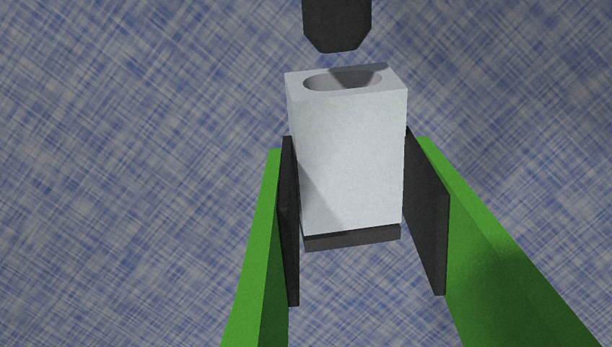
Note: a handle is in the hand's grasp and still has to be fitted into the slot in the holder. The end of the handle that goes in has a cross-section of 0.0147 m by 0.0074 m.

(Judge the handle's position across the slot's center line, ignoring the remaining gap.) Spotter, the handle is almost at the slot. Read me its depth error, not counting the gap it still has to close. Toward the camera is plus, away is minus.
+1 mm
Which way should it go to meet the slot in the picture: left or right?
Right
